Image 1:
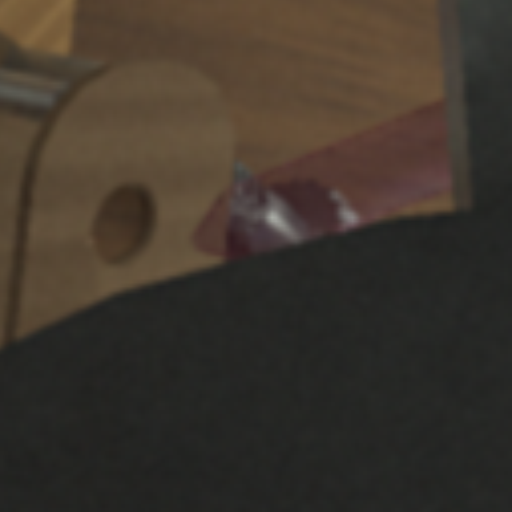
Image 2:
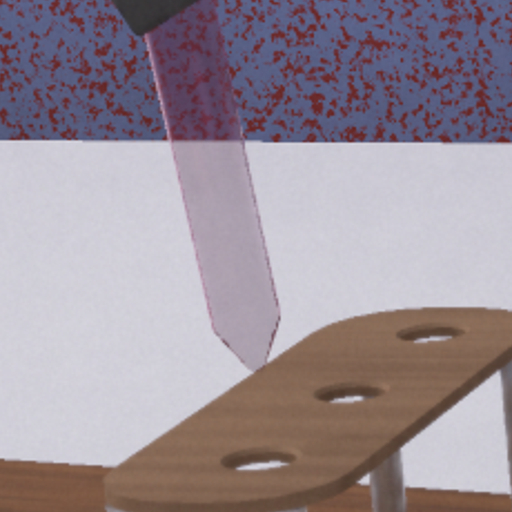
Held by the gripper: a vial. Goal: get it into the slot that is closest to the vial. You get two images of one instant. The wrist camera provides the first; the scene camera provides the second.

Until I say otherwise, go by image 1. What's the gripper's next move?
Swing the vial's rear end 24 degrees toward the bottom of the picture and 15 degrees away from the viewer, pivoting on its tip. Move the vial 1 mm away from the viewer. Then push it straight in.
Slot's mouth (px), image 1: (125, 225)
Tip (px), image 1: (198, 241)
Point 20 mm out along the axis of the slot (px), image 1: (256, 260)
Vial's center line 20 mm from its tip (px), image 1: (320, 194)
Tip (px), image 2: (256, 365)
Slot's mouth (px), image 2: (260, 457)
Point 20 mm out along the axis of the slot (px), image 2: (244, 305)
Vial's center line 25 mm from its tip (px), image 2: (223, 215)
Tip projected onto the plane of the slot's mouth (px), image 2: (266, 459)
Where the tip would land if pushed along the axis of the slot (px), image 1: (119, 220)

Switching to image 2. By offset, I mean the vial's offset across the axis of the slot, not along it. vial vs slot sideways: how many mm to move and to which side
1 mm, left

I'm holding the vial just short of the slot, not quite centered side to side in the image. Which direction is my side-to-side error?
Rightward.
